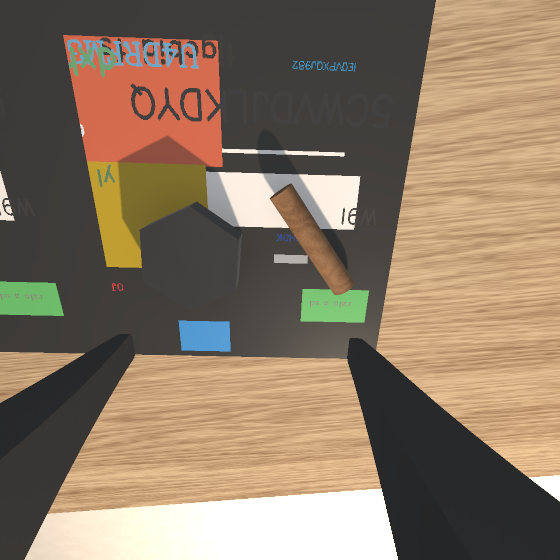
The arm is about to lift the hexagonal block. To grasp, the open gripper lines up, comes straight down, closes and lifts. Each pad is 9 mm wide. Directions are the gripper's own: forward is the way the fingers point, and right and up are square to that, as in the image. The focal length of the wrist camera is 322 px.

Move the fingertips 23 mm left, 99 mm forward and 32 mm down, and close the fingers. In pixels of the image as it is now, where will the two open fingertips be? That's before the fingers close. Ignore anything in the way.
[168, 296] and [274, 298]

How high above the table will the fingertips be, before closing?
27 mm

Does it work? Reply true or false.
false

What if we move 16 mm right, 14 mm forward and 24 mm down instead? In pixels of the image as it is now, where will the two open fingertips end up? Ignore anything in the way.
[199, 376] and [374, 379]

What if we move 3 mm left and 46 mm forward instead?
[169, 285] and [320, 288]

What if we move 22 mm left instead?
[63, 342] and [279, 346]
